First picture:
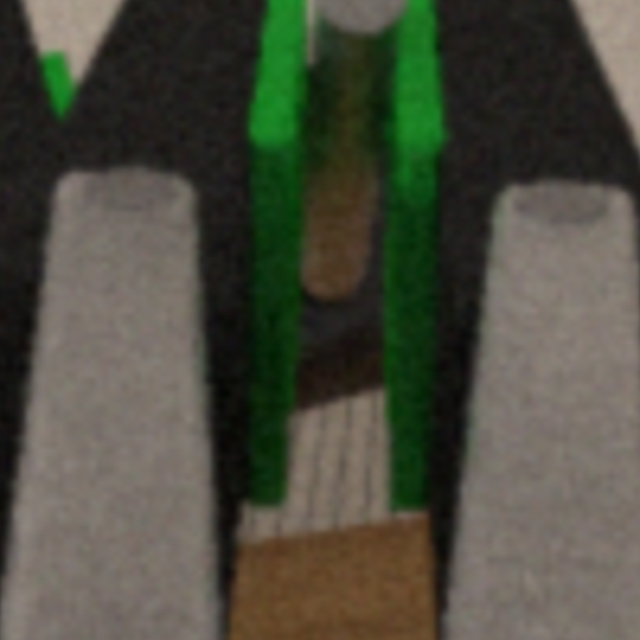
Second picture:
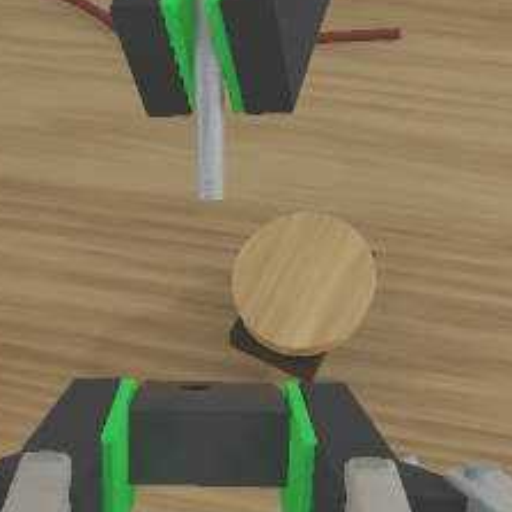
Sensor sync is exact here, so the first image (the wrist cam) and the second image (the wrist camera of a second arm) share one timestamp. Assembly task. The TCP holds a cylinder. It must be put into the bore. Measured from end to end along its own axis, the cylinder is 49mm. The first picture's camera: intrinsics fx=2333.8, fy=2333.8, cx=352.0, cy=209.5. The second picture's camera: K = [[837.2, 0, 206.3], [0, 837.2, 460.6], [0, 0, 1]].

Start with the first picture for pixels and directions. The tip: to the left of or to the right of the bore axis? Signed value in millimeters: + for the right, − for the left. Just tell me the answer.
0.7

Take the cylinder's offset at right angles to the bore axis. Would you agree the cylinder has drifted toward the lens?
Yes

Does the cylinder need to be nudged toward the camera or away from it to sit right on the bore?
Away from it

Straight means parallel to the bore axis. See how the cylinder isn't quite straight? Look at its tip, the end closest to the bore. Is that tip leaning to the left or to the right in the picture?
Left

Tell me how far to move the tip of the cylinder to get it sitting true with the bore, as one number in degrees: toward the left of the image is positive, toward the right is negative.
-2°
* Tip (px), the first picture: (329, 264)
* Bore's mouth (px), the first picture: (321, 277)
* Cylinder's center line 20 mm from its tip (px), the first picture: (340, 171)
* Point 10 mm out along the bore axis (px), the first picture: (321, 243)
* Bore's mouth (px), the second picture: (194, 386)
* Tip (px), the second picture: (211, 199)
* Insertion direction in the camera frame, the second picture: [-0.02, 0.96, 0.27]
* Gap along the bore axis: 34.6 mm
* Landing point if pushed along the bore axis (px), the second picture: (208, 377)
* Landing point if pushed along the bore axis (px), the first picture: (327, 382)
